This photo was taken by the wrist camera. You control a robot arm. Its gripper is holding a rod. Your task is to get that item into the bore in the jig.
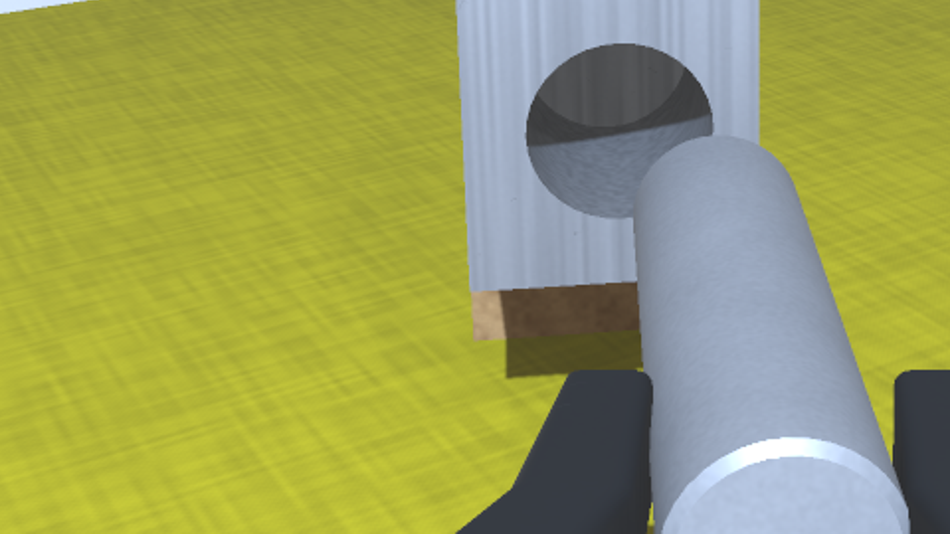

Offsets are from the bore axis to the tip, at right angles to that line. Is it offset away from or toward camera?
Away
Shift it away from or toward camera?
Toward
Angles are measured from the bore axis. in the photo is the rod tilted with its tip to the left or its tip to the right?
right
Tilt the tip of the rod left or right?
Left
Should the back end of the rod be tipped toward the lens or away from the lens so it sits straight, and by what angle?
Away from the lens, 4.0°
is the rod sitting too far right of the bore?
yes
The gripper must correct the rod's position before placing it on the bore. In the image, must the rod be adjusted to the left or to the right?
To the left
